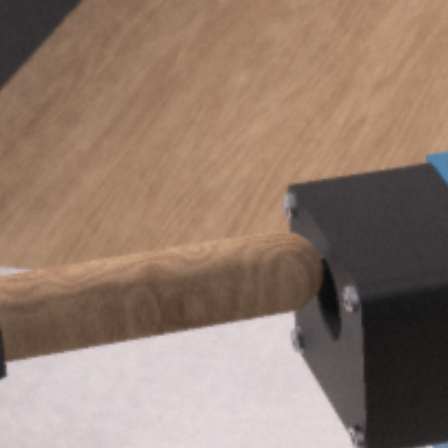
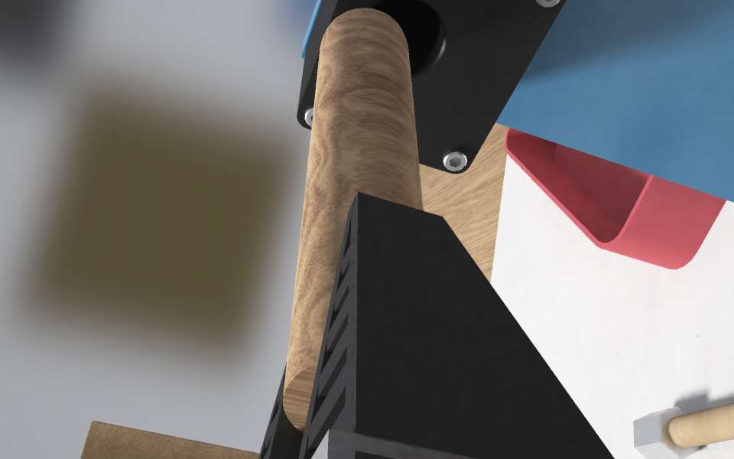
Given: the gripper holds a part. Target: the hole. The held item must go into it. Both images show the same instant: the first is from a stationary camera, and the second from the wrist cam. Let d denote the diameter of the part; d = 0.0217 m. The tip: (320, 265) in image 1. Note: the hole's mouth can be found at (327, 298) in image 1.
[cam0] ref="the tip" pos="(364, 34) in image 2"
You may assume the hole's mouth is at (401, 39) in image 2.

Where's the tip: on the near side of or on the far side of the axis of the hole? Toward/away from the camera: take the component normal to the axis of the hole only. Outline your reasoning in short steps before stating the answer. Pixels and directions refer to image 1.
Image 1: tip at (320, 265), hole at (327, 298)
Image 2: tip at (364, 34), hole at (401, 39)
Let g be the gap along the axis, d the offset away from image 1's camera, and s the offset downward in image 1
s ≈ -9.1 mm
In image 1 it looks 0.2 mm out along the axis: 0.97 g + 0.24 d = 0.2
In image 2 it looks -2.3 mm out along the axis: 0.45 g + 0.89 d - 0.06 s = -2.3
Solving: g = 1.1 mm, d = -3.8 mm
=> Near side
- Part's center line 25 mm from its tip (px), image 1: (227, 281)
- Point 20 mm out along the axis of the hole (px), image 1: (254, 311)
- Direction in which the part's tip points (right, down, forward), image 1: [0.91, -0.20, 0.37]
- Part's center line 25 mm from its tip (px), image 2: (364, 83)
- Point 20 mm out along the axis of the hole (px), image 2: (404, 78)
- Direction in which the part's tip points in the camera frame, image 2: [0.00, -0.66, 0.75]
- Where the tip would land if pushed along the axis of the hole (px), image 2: (364, 32)
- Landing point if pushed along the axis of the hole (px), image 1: (324, 264)
